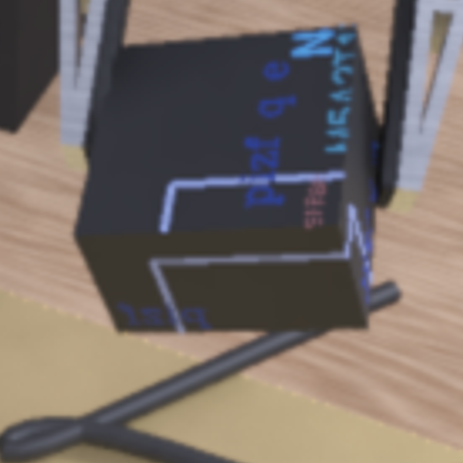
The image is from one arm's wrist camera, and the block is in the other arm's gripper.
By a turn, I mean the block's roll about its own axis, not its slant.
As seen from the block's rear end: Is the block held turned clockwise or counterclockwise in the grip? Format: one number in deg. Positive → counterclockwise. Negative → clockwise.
-16
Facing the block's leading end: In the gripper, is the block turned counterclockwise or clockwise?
counterclockwise
